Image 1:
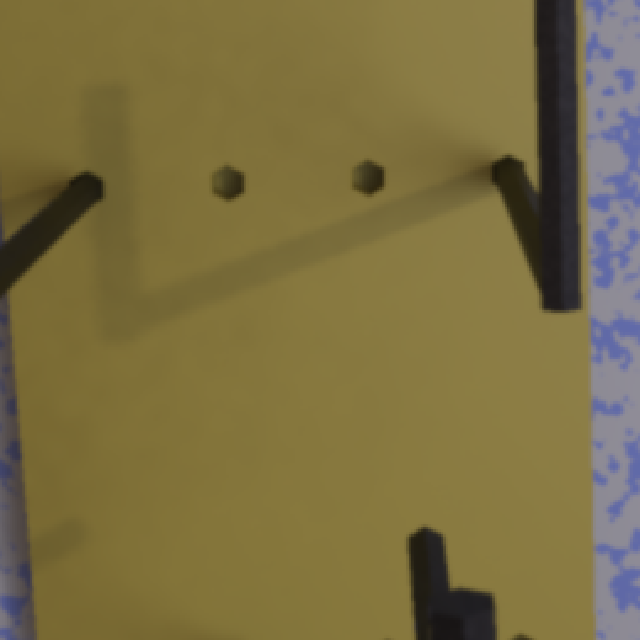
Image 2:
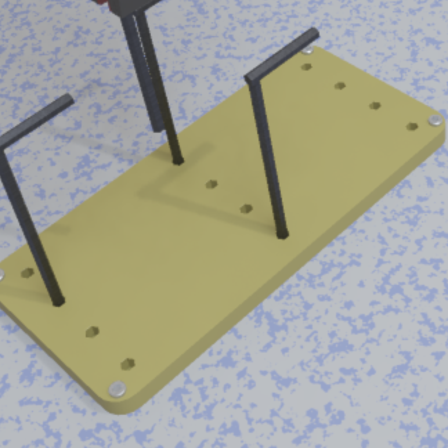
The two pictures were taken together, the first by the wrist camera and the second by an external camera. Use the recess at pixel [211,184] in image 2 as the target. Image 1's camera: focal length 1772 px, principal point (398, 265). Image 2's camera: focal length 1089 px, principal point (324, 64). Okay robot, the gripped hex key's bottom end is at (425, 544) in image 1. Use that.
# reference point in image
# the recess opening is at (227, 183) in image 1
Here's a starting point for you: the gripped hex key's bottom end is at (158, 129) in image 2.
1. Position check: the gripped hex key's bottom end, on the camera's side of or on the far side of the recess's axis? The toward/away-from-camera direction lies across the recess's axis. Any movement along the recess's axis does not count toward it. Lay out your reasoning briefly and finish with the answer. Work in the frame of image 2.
Tip at (158, 129), recess at (211, 184)
Gap along the axis ≈ 68.5 mm
Pushed straight in, it lands at (195, 264)
Its miss has a component of 73.4 px towards the camera
Scale that way ≈ 1.95 px/mm
Offset = 73.4 / 1.95 = 37.6 mm
Final answer: Camera's side

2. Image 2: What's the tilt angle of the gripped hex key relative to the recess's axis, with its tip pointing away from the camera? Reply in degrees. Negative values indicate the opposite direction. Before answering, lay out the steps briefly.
If it were straight, the gripped hex key would be seen about 48° from end-on
It's seen about 47° from end-on
Its rear end leans 48 - 47 = 1° towards the camera, so its tip points away from the camera
Final answer: 1
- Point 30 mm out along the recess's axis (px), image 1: (206, 219)
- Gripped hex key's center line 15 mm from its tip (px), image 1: (431, 599)
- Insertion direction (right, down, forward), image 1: [-0.01, -0.20, 0.98]
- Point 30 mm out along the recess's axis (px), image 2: (197, 128)
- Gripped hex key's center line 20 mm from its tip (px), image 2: (145, 83)
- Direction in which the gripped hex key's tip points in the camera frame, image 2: [0.10, 0.74, 0.66]
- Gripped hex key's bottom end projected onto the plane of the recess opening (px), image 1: (415, 380)
